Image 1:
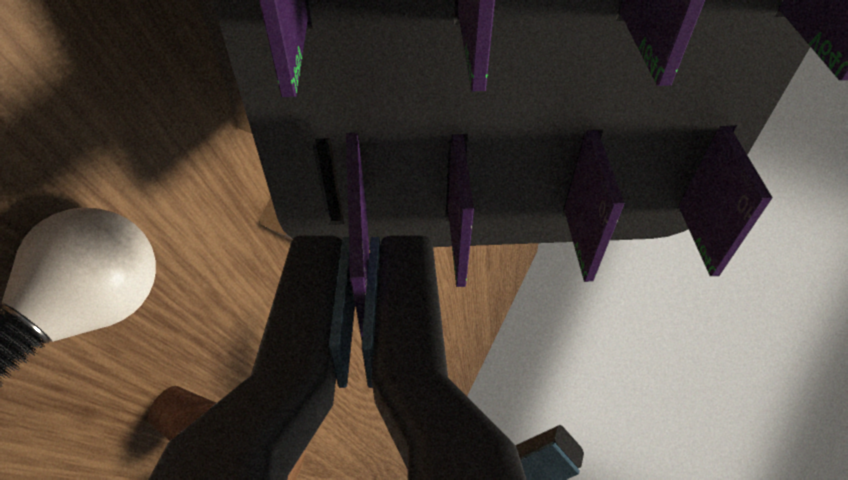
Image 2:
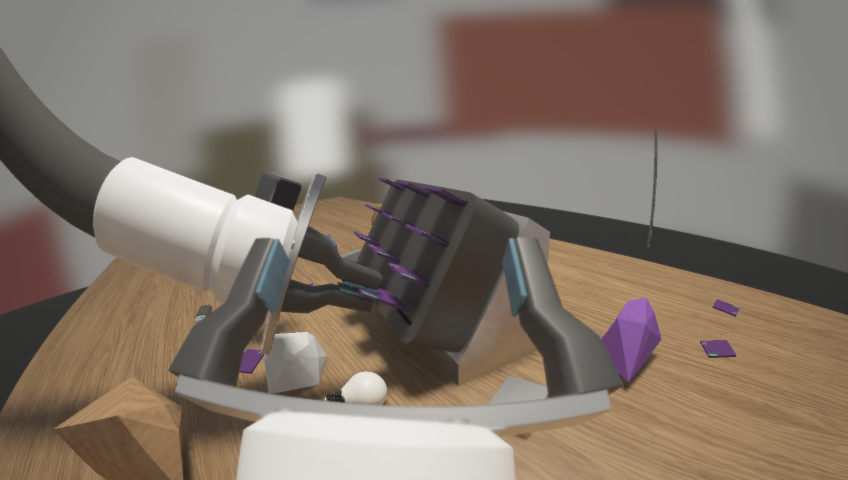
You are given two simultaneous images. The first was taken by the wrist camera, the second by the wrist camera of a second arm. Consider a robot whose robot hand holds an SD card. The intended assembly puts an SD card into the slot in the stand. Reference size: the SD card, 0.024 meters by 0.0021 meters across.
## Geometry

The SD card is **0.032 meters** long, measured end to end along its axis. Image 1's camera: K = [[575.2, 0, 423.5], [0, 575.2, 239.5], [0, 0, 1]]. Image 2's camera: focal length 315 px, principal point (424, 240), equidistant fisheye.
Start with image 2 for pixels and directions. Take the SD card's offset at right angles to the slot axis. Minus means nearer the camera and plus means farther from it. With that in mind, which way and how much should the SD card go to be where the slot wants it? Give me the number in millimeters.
-4 mm
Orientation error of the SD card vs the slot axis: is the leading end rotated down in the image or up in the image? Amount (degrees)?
down, 1.9°
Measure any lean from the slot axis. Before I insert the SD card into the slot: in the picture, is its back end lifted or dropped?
Lifted
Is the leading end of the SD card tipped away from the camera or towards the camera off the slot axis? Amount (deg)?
away, 3.5°
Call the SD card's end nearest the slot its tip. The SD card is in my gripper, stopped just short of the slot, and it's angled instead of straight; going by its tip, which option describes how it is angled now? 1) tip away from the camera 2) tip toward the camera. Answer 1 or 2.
1
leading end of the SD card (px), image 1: (357, 176)
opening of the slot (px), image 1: (329, 185)
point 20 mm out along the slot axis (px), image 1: (323, 260)
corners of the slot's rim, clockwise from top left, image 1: (314, 140), (327, 140), (341, 222), (330, 223)
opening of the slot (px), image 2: (403, 315)
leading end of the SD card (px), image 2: (399, 301)
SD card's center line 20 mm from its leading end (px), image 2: (373, 292)
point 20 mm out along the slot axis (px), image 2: (376, 308)
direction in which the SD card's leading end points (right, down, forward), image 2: [0.76, 0.38, 0.53]
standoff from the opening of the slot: 4 mm
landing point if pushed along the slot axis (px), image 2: (403, 303)
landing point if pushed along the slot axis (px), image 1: (357, 163)
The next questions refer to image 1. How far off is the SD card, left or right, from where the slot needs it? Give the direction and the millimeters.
6 mm right
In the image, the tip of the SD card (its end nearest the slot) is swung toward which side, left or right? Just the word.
left
